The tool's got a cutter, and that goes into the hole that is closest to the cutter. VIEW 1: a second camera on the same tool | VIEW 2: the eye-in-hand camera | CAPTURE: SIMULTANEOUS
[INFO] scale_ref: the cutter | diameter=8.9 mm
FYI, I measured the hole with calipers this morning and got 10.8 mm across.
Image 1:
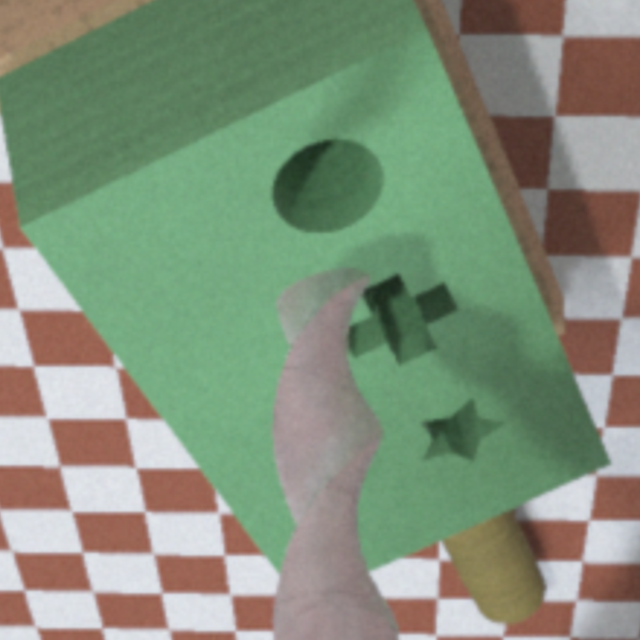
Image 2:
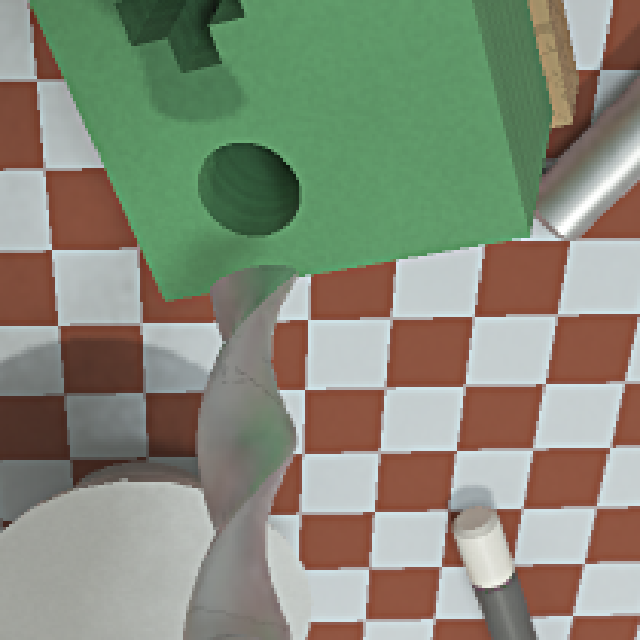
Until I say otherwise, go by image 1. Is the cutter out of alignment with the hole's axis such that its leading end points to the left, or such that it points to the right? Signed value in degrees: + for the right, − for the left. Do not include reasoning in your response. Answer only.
9

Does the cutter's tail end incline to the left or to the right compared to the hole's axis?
left

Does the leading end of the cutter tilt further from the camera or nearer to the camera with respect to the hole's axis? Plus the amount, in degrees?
further, 9°

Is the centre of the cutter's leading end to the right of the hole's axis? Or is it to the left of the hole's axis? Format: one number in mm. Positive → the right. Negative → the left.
-3.7

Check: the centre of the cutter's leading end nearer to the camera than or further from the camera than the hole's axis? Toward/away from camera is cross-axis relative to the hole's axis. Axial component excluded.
nearer
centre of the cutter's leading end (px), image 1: [322, 291]
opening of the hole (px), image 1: [328, 187]
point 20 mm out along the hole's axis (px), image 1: [379, 325]
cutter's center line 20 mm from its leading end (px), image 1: [328, 435]
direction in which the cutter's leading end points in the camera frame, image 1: [-0.05, -0.67, 0.74]
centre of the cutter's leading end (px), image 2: [253, 283]
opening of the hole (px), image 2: [248, 190]
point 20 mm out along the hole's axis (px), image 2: [200, 307]
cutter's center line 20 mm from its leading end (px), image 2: [247, 441]
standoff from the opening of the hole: 14.8 mm
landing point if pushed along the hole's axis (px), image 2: [286, 198]
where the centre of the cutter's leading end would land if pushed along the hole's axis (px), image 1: [287, 190]
